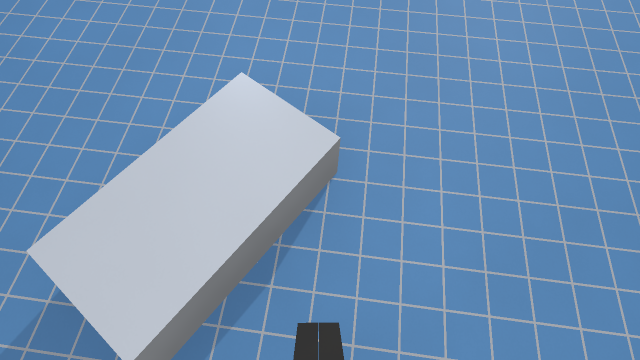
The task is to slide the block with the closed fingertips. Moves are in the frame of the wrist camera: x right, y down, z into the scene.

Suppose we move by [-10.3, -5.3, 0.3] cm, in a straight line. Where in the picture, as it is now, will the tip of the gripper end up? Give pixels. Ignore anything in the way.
[24, 190]

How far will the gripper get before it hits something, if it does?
About 3.3 cm

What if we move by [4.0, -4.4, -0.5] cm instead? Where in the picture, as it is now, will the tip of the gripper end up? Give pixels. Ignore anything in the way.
[441, 219]

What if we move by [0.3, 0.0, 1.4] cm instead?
[325, 328]

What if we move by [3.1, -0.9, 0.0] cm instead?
[409, 320]
